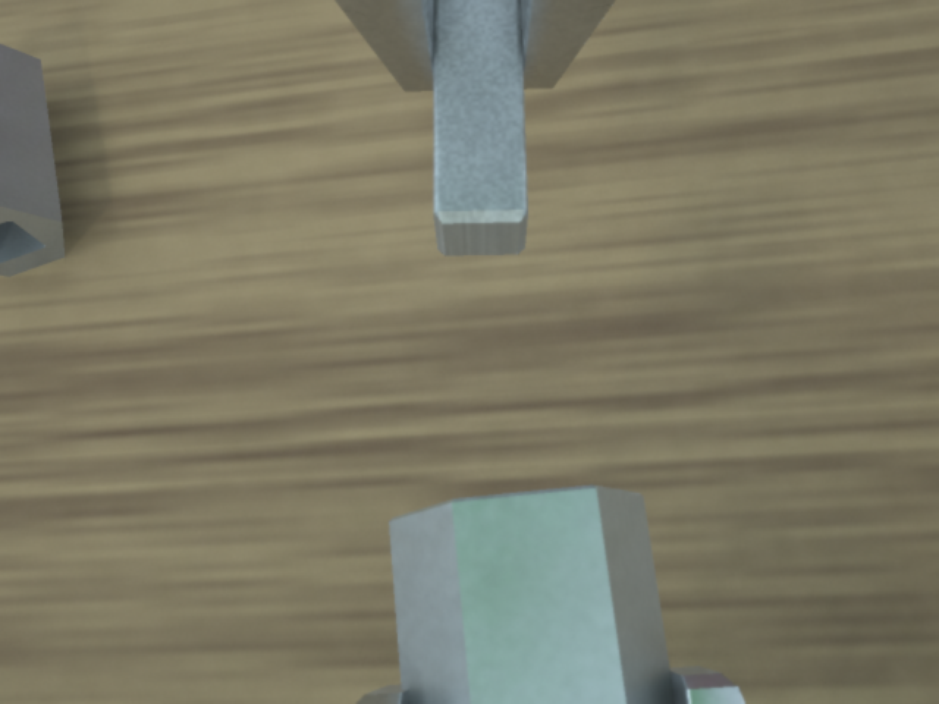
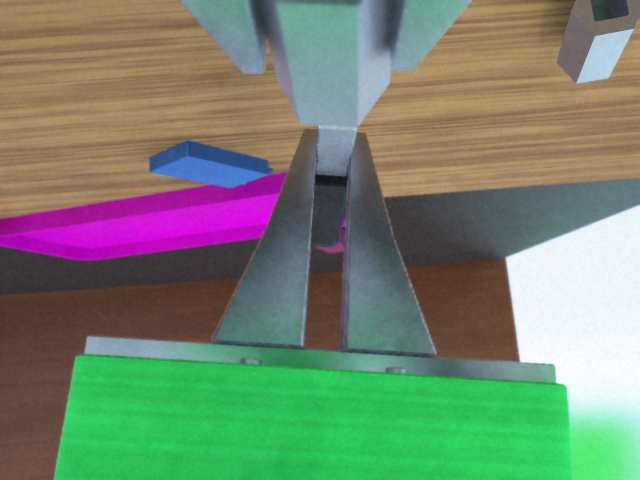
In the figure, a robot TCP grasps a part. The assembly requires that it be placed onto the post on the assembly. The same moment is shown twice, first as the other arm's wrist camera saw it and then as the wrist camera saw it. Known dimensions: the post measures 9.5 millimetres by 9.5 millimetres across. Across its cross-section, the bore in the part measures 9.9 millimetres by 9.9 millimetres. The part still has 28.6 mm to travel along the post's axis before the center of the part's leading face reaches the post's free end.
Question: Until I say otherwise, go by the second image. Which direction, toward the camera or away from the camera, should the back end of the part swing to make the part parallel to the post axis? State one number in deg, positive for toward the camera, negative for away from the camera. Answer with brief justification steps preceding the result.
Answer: Leading end at [332, 81]
20 mm back along its center line: [328, 18]
If it were straight, that would be at [339, 24]
The difference has a component of 4.3 px away from the camera
At about 5.53 px/mm, that's 4.3 / 5.53 = 0.8 mm
Its back end leans asin(0.8 / 20) = 2° that way, so its leading end points toward the camera
Final answer: 2
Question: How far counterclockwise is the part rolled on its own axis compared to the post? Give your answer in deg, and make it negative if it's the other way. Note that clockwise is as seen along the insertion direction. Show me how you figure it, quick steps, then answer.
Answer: Across its leading end, its midline runs from [288, 101] to [376, 61]
Matched to the post, that would run from [284, 80] to [381, 83]
So it's rolled about 29° counterclockwise
Final answer: 29
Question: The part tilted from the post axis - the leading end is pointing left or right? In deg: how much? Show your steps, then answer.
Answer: Leading end at [332, 81]
20 mm back along its center line: [328, 18]
If it were straight, that would be at [339, 24]
The difference has a component of 11.2 px left
At about 6.15 px/mm, that's 11.2 / 6.15 = 1.8 mm
Its back end leans asin(1.8 / 20) = 5° that way, so its leading end points right
Final answer: Right, 5°
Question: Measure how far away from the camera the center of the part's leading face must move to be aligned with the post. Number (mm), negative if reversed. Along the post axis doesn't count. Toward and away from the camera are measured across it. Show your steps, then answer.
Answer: The second image: leading end at [332, 81], post at [339, 109]
The first image: leading end at [516, 505], post at [481, 239]
Let g be the gap along the axis, d the offset away from the second image's camera, and s the offset to the right in the second image
s ≈ -2.2 mm
In the second image it looks 5.1 mm out along the axis: 0.42 g + 0.91 d + 0.02 s = 5.1
In the first image it looks 22.7 mm out along the axis: 0.9 g + 0.43 d - 0.03 s = 22.7
Solving: g = 28.8 mm, d = -7.6 mm
Final answer: 7.6
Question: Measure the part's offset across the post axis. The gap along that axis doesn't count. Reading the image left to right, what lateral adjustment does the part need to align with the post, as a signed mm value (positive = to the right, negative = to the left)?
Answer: +2.2 mm
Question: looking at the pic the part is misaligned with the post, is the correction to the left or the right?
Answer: to the right
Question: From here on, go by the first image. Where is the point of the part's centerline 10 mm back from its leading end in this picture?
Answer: [530, 626]
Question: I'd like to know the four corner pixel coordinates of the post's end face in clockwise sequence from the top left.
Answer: [440, 222], [520, 221], [518, 255], [444, 256]
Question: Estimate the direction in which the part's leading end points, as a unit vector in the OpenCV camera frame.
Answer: [-0.10, -0.96, 0.27]
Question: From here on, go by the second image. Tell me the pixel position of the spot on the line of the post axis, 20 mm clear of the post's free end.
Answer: [345, 69]
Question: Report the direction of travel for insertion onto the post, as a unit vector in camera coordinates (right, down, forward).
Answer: [-0.03, 0.21, 0.98]
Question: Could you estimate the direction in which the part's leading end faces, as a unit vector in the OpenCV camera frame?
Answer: [0.06, 0.26, 0.96]
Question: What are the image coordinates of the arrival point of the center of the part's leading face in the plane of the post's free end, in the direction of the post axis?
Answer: [326, 137]
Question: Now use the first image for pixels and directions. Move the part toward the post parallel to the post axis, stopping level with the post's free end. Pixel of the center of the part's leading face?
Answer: [508, 205]
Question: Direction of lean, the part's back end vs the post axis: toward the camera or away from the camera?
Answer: Away
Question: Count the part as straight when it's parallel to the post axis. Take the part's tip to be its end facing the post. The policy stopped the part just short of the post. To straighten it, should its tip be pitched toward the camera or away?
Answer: Its tip should be pitched away from the camera.
